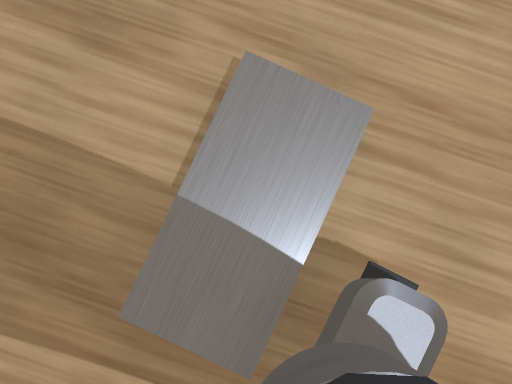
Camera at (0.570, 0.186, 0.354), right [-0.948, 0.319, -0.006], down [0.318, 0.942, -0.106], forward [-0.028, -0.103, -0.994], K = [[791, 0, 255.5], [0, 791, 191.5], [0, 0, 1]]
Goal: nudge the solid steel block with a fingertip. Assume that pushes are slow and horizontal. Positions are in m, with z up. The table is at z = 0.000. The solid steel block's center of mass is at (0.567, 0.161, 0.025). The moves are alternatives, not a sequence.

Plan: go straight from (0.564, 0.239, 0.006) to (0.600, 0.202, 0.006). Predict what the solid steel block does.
It slides, and turns clockwise by about 20° (seen from above).

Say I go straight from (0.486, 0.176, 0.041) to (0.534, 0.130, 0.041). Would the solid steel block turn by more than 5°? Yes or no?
Yes

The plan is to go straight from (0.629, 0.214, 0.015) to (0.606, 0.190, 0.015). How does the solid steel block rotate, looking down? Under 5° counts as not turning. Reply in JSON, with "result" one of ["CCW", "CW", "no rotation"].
{"result": "no rotation"}

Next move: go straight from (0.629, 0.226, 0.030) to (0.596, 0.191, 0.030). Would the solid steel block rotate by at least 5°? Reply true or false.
false

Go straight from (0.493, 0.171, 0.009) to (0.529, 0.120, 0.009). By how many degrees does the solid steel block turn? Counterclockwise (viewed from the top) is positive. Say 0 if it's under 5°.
28

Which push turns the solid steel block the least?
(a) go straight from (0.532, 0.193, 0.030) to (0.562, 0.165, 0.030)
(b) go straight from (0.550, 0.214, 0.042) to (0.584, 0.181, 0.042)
(a)

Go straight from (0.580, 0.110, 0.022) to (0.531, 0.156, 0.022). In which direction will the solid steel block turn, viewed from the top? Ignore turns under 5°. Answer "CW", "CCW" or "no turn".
CW
